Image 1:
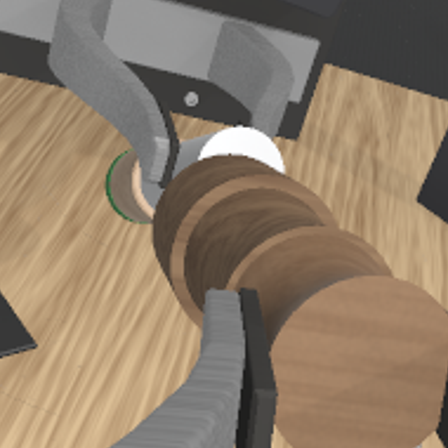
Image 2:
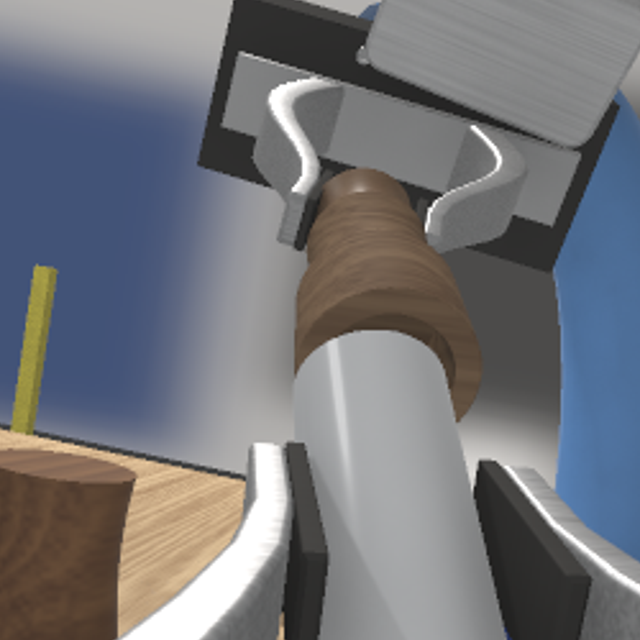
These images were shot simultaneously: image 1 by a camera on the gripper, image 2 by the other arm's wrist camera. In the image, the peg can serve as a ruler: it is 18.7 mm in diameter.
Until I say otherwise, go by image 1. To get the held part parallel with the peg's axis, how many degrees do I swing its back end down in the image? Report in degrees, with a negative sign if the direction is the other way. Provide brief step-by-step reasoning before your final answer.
Leading end at (226, 229)
50 mm back along its center line: (305, 311)
If it were straight, that would be at (345, 237)
The difference has a component of 72.8 px down in the image
At about 7.88 px/mm, that's 72.8 / 7.88 = 9.2 mm
Its back end leans asin(9.2 / 50) = 11° that way, so its leading end points up in the image
=> -11

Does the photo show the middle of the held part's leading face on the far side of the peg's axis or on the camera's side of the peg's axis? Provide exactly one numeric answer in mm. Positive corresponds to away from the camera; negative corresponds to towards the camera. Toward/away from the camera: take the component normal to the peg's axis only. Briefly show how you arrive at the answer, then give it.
Image 1: leading end at (226, 229), peg at (241, 172)
Image 2: leading end at (388, 375), peg at (369, 390)
Let g be the gap along the axis, d the offset away from image 1's camera, and s the offset downward in image 1
s ≈ 10.6 mm
In image 1 it looks -3.8 mm out along the axis: 0.32 g + 0.94 d - 0.09 s = -3.8
In image 2 it looks 1.9 mm out along the axis: 0.66 g + 0.37 d - 0.66 s = 1.9
Solving: g = 18.8 mm, d = -9.4 mm
=> -9.4

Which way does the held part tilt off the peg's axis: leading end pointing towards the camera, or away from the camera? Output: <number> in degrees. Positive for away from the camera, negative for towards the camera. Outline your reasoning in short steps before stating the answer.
Leading end at (226, 229)
50 mm back along its center line: (305, 311)
If it were straight, that would be at (345, 237)
The difference has a component of 38.9 px towards the camera
At about 7.31 px/mm, that's 38.9 / 7.31 = 5.3 mm
Its back end leans asin(5.3 / 50) = 6° that way, so its leading end points away from the camera
=> 6
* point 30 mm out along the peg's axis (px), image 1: (296, 165)
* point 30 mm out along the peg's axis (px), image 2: (350, 257)
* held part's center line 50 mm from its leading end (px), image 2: (367, 254)
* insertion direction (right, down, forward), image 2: [0.00, 0.67, -0.75]
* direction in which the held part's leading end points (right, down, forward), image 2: [-0.04, 0.49, -0.87]
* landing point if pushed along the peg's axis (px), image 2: (402, 466)
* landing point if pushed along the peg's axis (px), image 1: (198, 227)

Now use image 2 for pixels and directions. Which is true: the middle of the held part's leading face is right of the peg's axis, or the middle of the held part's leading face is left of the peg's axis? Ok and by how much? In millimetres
right, 2.8 mm
